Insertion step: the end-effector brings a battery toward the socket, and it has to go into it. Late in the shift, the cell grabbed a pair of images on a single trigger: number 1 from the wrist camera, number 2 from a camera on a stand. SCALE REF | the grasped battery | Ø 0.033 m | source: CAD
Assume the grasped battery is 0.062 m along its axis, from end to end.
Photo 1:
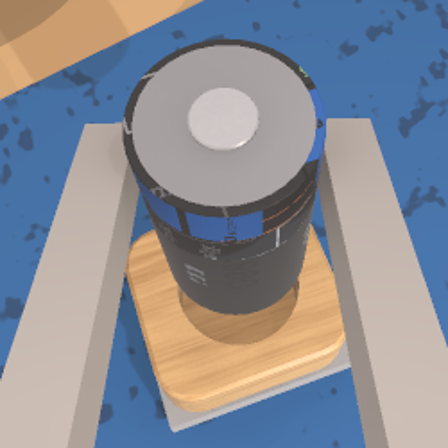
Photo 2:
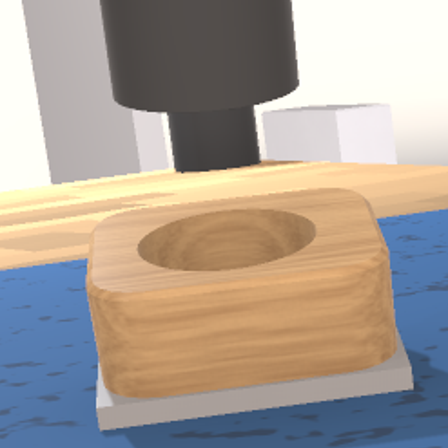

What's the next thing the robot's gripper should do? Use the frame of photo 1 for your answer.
It's lined up and straight, so guide it straight in.
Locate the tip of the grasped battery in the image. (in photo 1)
(235, 246)
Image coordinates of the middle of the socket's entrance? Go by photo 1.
(237, 283)
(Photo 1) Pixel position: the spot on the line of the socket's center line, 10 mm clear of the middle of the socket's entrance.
(237, 271)
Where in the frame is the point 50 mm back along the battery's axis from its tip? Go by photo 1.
(226, 151)
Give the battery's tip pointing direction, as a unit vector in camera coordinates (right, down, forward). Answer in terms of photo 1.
[0.05, 0.47, 0.88]
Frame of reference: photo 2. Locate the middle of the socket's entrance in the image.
(227, 238)
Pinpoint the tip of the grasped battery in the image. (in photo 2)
(207, 91)
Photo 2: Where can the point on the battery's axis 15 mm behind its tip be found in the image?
(197, 6)
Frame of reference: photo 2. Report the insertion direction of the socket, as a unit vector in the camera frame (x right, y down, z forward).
[0.06, 0.89, 0.45]
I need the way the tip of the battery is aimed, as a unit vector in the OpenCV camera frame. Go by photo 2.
[0.04, 0.90, 0.42]
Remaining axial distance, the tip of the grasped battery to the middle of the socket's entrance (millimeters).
28.0 mm
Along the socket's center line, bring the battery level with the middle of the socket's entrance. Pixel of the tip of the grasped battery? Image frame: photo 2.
(227, 238)
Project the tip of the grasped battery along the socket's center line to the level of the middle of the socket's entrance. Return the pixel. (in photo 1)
(238, 283)
